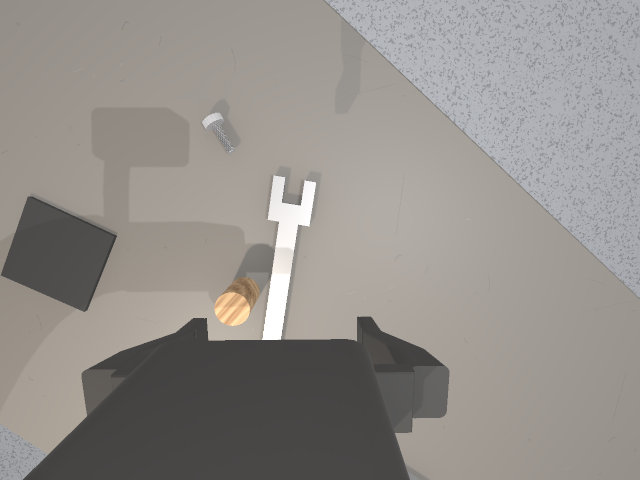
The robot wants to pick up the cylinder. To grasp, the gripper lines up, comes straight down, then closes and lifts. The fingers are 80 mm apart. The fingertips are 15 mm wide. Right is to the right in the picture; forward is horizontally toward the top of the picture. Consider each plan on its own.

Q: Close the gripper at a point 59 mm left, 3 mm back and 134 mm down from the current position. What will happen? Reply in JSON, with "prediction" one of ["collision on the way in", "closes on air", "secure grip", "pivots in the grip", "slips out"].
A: {"prediction": "closes on air"}

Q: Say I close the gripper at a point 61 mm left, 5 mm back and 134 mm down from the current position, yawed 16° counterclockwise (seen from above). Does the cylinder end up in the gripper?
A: No.
